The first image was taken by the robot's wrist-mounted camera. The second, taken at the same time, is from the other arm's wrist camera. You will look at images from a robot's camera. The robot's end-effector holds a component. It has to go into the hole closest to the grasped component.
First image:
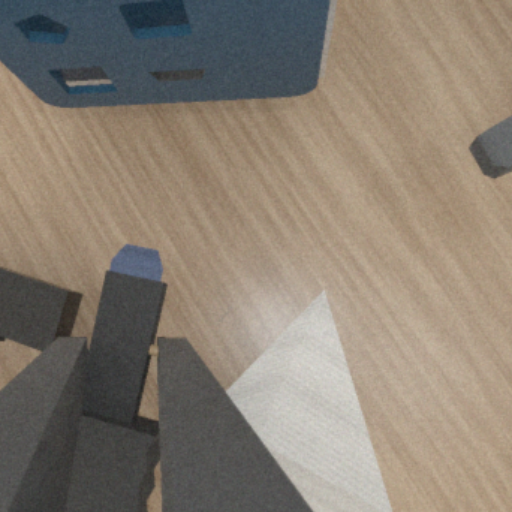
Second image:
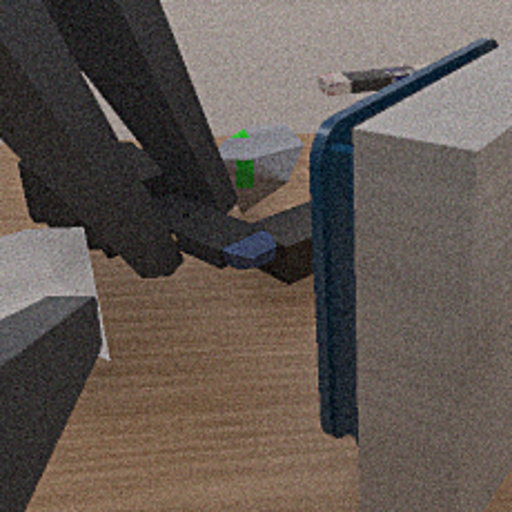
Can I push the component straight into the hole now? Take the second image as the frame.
Not yet. Tilt the component's tail end 6° down in the image and 8° towards the camera, pivoting on its tip. Shift the component 2 mm down in the image and 7 mm towards the camera. Then push it straight in.
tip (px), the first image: (143, 247)
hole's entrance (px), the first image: (178, 75)
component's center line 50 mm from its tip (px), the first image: (99, 448)
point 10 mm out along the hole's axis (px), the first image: (176, 120)
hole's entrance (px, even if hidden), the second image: (402, 304)
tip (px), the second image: (264, 257)
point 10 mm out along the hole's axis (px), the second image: (359, 292)
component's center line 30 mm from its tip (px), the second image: (179, 221)
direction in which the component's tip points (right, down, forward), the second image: [0.77, 0.33, -0.55]
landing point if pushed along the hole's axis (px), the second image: (417, 299)
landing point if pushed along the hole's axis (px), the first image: (152, 81)
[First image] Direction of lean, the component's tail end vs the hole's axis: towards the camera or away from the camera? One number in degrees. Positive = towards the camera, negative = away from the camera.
-2
